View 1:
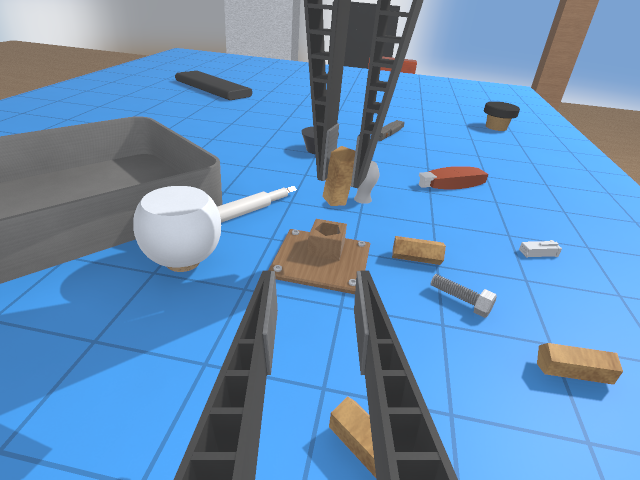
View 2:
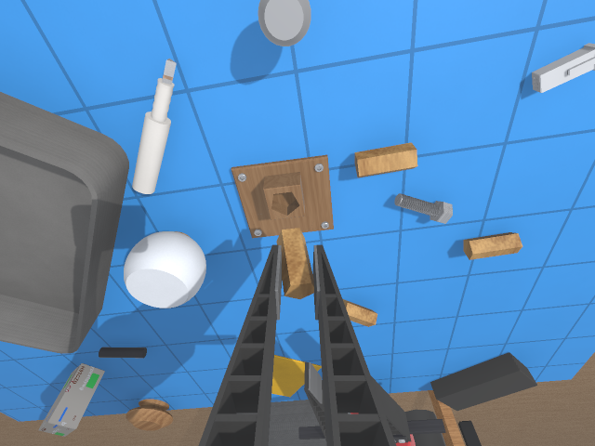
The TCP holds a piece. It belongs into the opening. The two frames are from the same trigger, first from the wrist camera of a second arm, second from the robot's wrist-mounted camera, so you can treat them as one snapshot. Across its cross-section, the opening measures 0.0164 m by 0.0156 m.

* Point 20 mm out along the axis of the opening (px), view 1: [331, 200]
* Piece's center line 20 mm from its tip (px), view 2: [296, 270]
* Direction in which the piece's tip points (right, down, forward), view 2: [-0.16, -0.75, 0.65]
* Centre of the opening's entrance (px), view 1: [328, 229]
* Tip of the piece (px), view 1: [335, 198]
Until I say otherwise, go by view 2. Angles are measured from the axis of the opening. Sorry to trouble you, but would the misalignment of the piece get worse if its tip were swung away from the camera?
No
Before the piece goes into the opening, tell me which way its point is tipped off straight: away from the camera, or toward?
Toward
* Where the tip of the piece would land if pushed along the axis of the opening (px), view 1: [331, 233]
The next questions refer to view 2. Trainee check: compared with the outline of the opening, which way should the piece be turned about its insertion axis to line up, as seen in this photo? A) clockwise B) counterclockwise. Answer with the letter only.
B
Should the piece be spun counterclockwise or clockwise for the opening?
Counterclockwise
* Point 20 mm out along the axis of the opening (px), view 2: [283, 225]
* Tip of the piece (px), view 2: [290, 236]
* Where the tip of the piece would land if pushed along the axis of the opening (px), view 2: [291, 209]
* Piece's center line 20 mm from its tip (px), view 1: [341, 170]
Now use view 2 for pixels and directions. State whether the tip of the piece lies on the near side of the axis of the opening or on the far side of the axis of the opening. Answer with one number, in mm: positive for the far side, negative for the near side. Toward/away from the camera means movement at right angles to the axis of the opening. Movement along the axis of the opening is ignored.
+3.8
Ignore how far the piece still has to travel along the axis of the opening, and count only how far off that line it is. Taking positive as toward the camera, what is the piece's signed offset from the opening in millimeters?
-3.8 mm
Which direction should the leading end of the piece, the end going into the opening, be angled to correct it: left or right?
right
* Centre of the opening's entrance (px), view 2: [284, 203]
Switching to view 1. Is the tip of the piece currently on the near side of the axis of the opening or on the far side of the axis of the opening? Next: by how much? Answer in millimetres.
4.8 mm to the near side
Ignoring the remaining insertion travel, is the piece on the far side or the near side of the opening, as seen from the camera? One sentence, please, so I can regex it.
It is on the near side.
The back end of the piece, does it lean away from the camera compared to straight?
No
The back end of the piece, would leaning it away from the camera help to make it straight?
Yes
